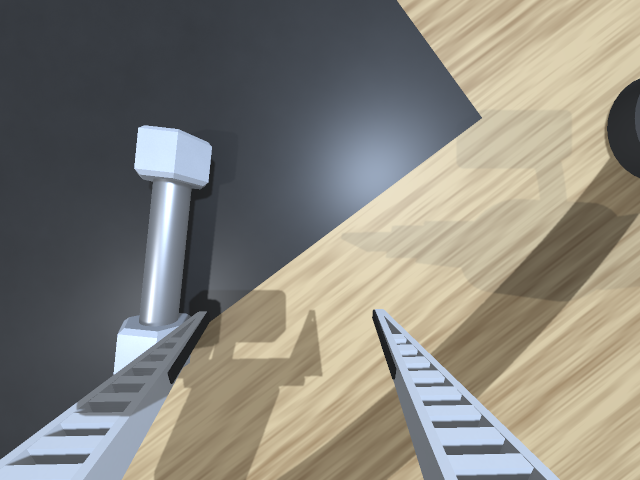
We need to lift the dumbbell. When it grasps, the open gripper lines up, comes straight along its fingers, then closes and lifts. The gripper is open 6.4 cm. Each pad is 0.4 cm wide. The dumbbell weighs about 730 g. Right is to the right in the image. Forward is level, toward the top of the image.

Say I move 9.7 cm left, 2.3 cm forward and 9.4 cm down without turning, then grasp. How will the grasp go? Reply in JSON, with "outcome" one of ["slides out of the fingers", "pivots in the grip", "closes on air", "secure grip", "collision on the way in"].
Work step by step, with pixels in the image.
Open fingertips: [134, 248] and [218, 247]
Their height above the table: 1.2 cm
Way in: clear.
The fingers overlap it by 2.4 cm from their tips.
Width at the pads: 2.4 cm
Once gripped, the pads press on it about 5° from head-on.
Weight: about 730 g
Center of mass: [166, 251]
The pads can hold that.
Answer: {"outcome": "secure grip"}
